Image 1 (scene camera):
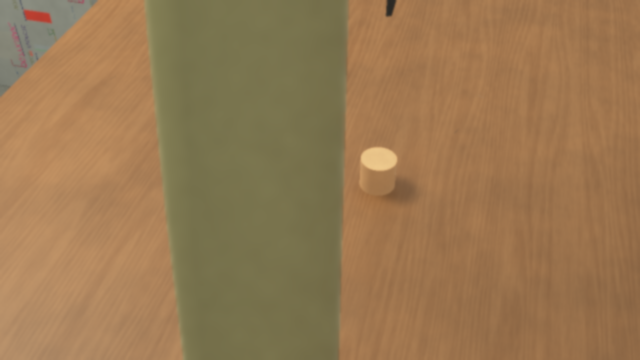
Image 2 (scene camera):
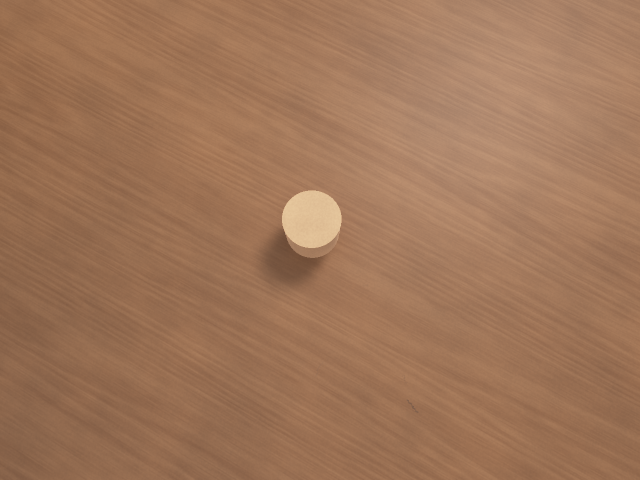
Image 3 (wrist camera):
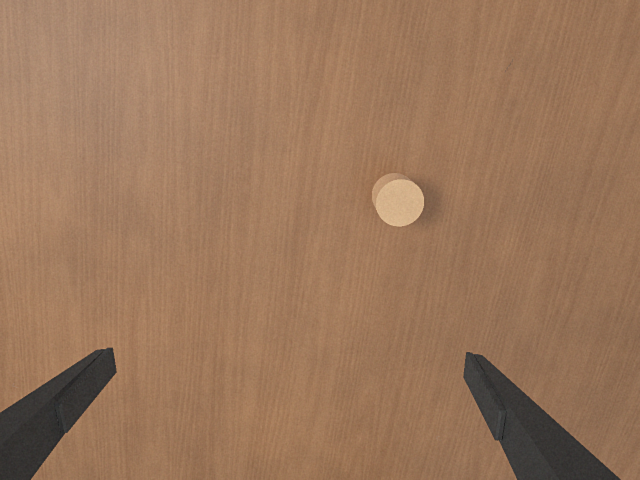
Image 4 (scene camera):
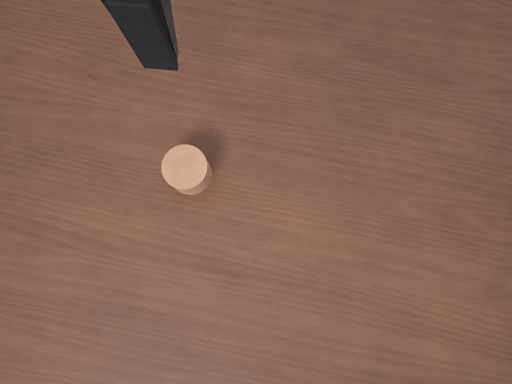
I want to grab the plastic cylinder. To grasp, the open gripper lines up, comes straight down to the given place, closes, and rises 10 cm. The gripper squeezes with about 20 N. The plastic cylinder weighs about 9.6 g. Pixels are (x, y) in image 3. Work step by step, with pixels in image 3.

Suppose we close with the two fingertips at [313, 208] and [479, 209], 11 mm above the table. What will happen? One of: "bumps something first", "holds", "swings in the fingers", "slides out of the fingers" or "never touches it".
Way in: clear.
The fingers overlap it by 12 mm from their tips.
Width at the pads: 23 mm
Once gripped, the pads press on it about 10° from head-on.
Weight: about 9.6 g
Center of mass: [396, 198], 6 mm horizontally from the middle of where it's gripped
The pads can hold that.
Answer: holds
